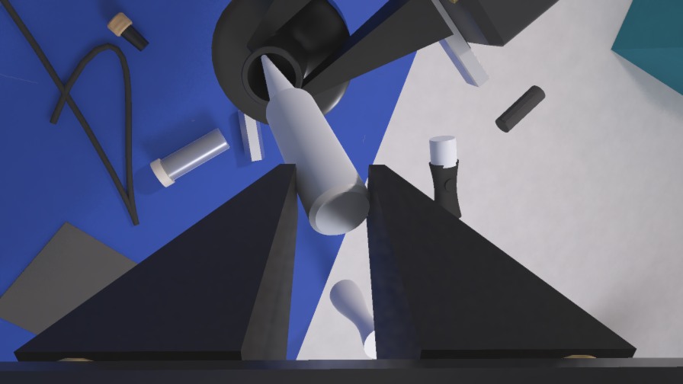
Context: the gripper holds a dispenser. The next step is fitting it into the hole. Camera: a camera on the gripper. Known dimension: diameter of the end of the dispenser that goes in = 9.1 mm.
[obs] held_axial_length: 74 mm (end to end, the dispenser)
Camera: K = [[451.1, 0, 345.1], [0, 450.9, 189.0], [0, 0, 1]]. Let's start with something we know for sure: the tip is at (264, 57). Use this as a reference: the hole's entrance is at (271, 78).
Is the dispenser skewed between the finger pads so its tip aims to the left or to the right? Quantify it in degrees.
left, 18 degrees
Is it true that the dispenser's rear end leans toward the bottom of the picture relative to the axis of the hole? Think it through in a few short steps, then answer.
Tip at (264, 57)
50 mm back along its center line: (309, 146)
If it were straight, that would be at (230, 97)
The difference has a component of 55.8 px toward the bottom of the picture
At about 4.43 px/mm, that's 55.8 / 4.43 = 12.6 mm
Its rear end leans asin(12.6 / 50) = 15° that way, so its tip points toward the top of the picture
Answer: yes
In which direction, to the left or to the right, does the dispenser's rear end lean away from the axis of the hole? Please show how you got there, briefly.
Tip at (264, 57)
50 mm back along its center line: (309, 146)
If it were straight, that would be at (230, 97)
The difference has a component of 71.7 px to the right
At about 4.59 px/mm, that's 71.7 / 4.59 = 15.6 mm
Its rear end leans asin(15.6 / 50) = 18° that way, so its tip points to the left
Answer: right
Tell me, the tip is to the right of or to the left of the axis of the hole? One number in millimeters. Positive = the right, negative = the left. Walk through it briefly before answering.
Tip at (264, 57), hole at (271, 78)
Gap along the axis ≈ 7.8 mm
Pushed straight in, it lands at (267, 53)
Its miss has a component of 2.6 px to the left
Scale that way ≈ 3.06 px/mm
Offset = 2.6 / 3.06 = 0.8 mm
Answer: -0.8
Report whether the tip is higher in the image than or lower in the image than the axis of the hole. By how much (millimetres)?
higher, 7.8 mm
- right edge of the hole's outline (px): (296, 77)
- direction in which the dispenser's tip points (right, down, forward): [-0.33, -0.62, 0.71]
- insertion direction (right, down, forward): [-0.02, -0.43, 0.90]
